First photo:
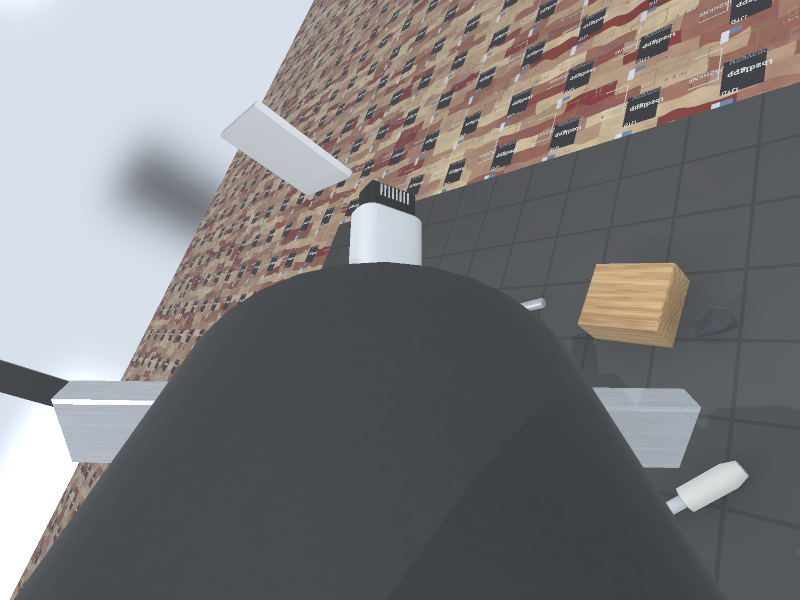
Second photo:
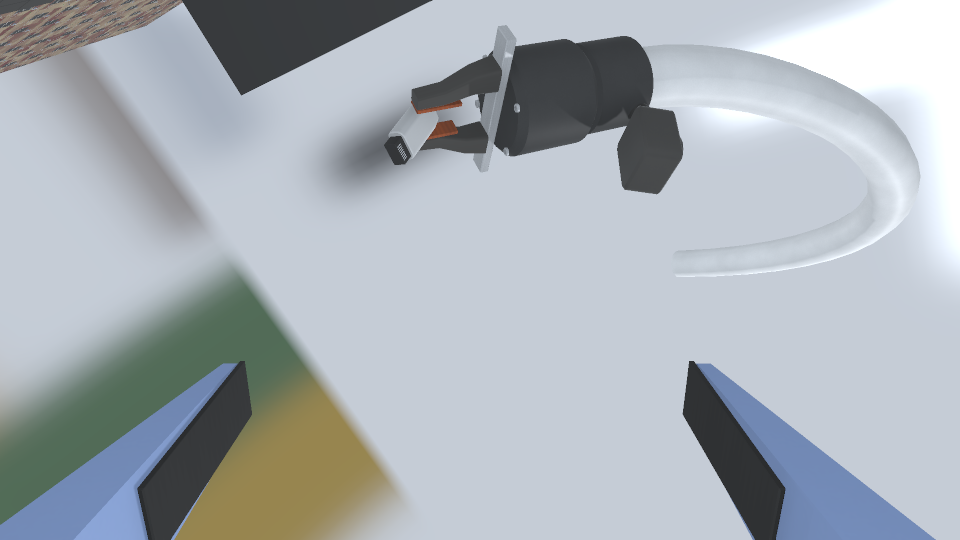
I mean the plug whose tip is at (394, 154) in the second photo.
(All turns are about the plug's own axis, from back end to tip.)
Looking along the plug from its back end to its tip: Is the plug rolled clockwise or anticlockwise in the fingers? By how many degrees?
clockwise, 30°
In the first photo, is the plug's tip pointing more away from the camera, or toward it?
away
